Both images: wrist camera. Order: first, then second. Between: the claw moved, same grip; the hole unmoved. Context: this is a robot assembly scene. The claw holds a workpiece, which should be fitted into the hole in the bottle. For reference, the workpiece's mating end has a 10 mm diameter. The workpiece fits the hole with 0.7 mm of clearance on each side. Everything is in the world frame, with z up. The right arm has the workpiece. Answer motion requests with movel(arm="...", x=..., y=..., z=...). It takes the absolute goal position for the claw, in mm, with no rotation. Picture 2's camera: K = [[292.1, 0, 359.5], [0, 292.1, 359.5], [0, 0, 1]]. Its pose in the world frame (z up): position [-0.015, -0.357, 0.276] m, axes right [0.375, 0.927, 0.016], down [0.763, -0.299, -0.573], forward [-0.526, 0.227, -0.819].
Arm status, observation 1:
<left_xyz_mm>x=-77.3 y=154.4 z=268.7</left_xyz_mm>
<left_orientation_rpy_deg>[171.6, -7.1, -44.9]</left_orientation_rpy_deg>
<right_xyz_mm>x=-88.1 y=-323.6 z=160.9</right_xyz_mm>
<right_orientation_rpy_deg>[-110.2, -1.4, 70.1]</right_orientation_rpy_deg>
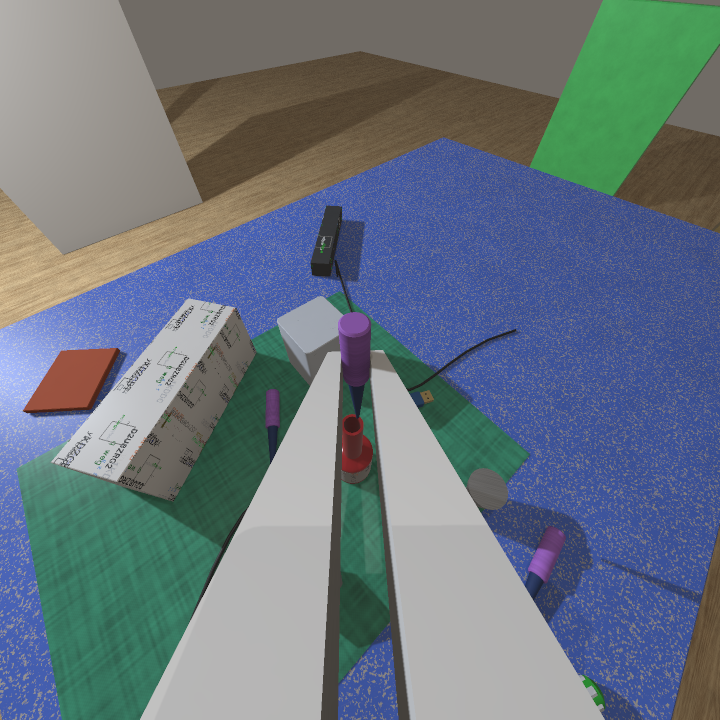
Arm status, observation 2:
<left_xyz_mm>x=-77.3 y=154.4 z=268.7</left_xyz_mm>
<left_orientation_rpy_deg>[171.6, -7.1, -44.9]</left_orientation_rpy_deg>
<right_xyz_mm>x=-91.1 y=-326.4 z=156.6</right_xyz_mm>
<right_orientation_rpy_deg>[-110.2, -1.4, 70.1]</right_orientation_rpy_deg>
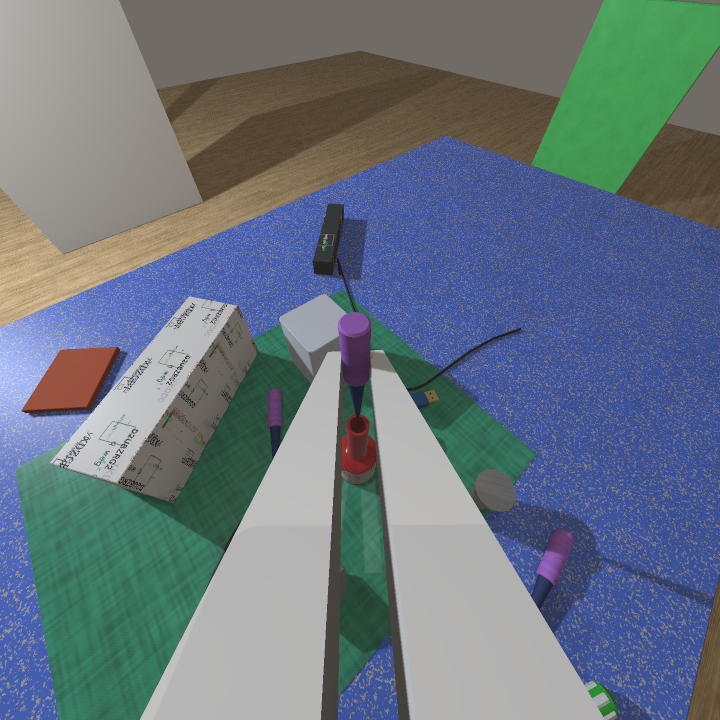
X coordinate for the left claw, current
-77.3 mm
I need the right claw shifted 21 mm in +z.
movel(arm="right", x=-91.1, y=-326.4, z=177.6)
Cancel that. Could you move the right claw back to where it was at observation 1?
movel(arm="right", x=-88.1, y=-323.6, z=160.9)
